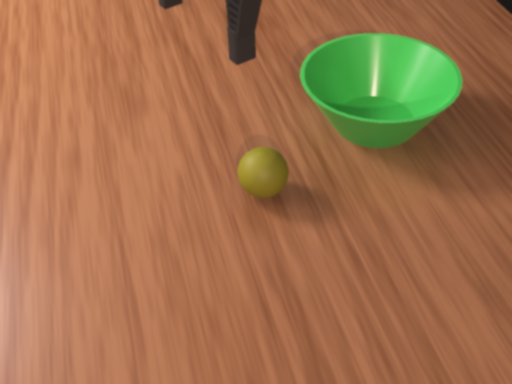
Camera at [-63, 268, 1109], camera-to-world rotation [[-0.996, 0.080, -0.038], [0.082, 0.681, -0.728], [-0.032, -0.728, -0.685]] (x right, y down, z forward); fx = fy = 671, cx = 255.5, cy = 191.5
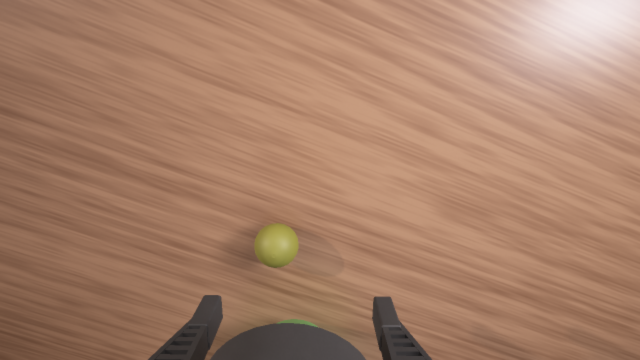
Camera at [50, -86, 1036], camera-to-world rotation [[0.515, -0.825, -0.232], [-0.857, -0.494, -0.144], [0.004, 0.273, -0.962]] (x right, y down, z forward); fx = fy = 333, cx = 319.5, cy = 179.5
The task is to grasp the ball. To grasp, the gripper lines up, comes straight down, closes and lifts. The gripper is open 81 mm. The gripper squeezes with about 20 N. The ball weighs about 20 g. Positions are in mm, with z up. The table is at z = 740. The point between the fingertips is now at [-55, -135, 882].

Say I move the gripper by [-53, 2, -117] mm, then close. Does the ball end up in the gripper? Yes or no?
No
